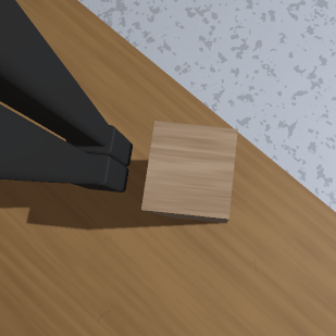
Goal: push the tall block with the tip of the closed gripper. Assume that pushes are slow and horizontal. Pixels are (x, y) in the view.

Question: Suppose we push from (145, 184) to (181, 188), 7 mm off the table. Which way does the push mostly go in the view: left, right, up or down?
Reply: right

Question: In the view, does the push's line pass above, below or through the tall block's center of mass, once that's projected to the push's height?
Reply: Through it

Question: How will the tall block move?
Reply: It slides along with almost no turn.
